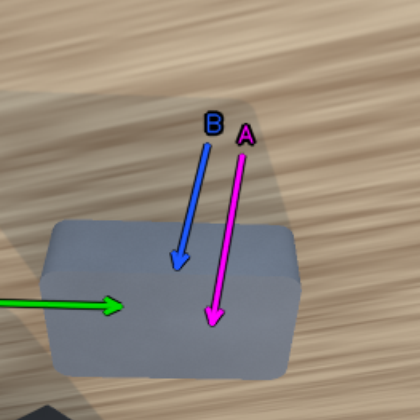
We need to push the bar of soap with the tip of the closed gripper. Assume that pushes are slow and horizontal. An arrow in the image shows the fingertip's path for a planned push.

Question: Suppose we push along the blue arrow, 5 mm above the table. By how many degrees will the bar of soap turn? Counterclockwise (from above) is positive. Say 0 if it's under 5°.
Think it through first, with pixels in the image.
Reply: The push goes from [207, 145] to [177, 267].
In the image, it goes mostly down.
The center of mass is at [172, 303]. Projected to the push's height, it's at [173, 287].
The push's line passes through the center of mass.
Pushing down, through the center of mass, slides it with almost no turn.
Answer: 0
